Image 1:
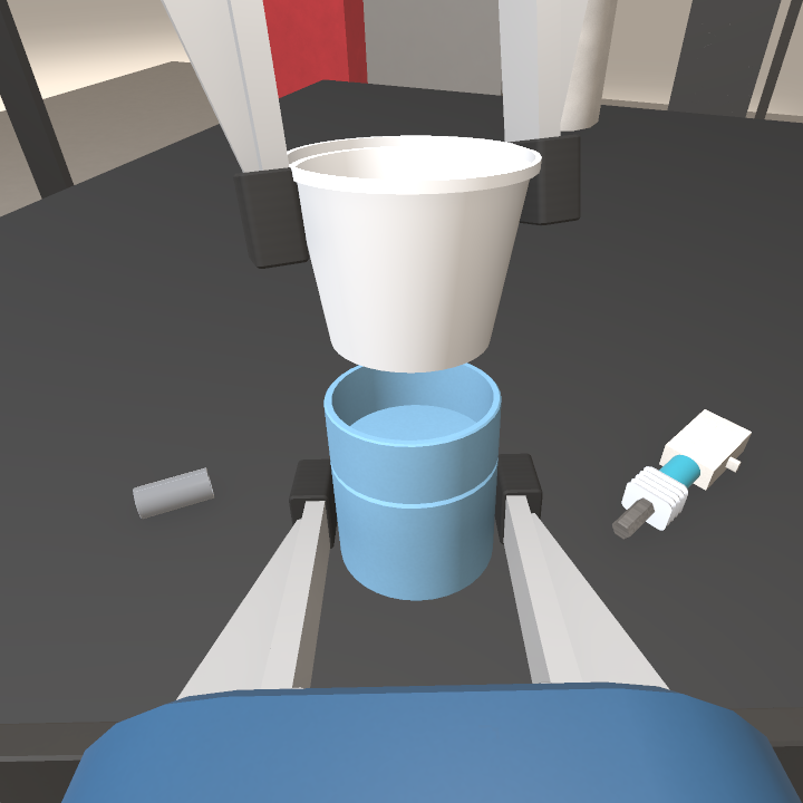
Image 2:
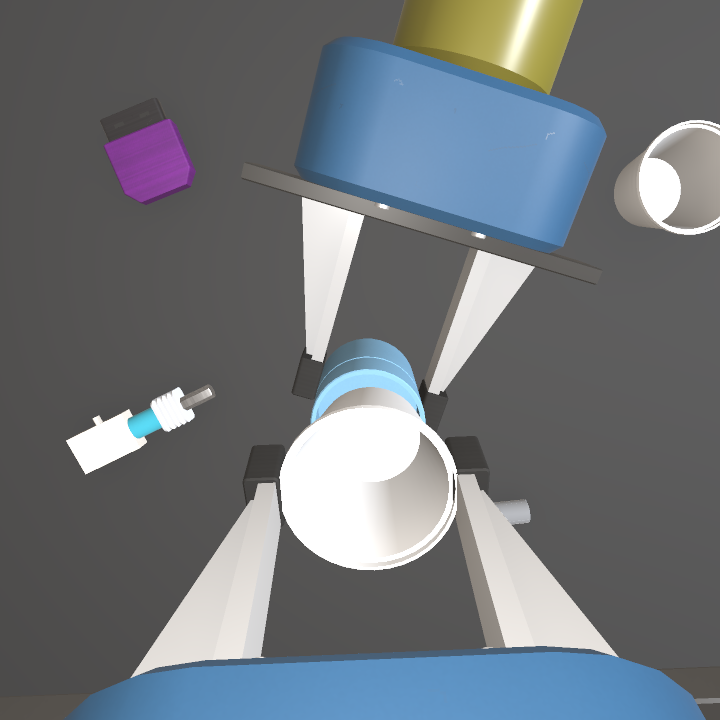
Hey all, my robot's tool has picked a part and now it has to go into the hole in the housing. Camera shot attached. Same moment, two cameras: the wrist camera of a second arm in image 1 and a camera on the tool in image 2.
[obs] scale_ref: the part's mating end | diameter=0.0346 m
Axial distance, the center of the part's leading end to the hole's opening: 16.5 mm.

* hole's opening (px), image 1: (412, 393)
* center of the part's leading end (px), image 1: (410, 335)
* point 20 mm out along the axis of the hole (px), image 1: (409, 315)
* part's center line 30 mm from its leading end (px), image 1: (410, 194)
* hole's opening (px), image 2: (367, 424)
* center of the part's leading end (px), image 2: (370, 436)
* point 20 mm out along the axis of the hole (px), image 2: (368, 447)
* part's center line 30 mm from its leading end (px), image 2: (369, 479)
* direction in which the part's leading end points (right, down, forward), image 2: [0.03, -0.27, 0.96]
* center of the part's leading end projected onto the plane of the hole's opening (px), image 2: (370, 418)
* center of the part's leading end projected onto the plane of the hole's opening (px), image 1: (412, 399)

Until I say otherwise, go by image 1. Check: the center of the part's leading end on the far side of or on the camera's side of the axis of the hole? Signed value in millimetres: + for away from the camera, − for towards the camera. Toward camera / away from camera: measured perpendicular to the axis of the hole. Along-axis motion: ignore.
-2.7

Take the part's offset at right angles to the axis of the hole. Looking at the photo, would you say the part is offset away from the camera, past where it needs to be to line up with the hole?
No

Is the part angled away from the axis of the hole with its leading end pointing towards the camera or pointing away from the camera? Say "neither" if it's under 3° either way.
neither

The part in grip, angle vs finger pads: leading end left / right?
left

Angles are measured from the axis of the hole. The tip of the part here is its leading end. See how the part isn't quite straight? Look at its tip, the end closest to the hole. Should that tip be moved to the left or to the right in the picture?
Right

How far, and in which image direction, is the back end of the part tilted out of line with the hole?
1.5° to the right
